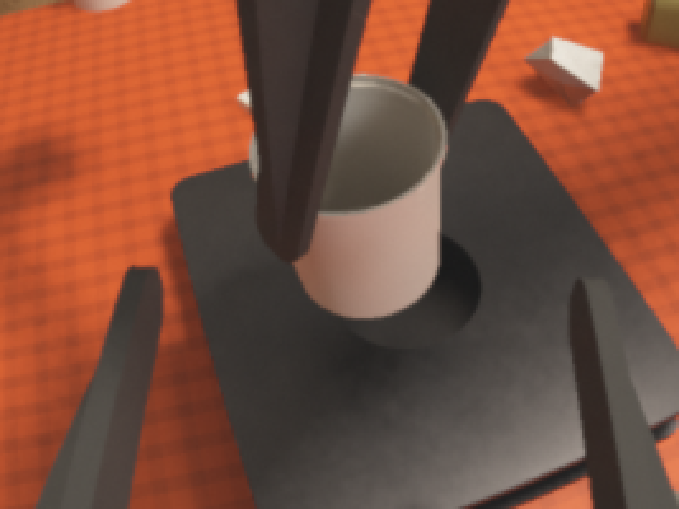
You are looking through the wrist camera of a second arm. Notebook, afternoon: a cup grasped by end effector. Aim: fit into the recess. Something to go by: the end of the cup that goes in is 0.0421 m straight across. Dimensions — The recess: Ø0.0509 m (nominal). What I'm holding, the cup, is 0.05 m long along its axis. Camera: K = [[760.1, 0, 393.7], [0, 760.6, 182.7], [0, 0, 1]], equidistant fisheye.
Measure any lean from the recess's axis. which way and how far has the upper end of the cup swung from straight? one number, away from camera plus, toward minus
-2°
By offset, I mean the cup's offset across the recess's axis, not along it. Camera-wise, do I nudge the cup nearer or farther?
farther
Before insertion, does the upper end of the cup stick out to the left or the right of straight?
left
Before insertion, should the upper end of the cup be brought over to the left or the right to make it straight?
right
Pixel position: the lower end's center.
(368, 257)
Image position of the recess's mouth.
(405, 283)
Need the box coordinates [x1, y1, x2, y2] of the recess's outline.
[329, 226, 481, 348]
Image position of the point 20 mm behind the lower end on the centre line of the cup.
(360, 215)
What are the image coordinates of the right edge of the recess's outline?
(481, 282)
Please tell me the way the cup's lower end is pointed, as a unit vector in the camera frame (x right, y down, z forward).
[0.08, 0.66, 0.74]
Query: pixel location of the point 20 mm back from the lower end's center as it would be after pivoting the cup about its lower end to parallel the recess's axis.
(365, 213)
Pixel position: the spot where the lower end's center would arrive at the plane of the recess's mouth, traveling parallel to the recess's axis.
(370, 310)
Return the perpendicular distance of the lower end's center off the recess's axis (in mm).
15.5 mm
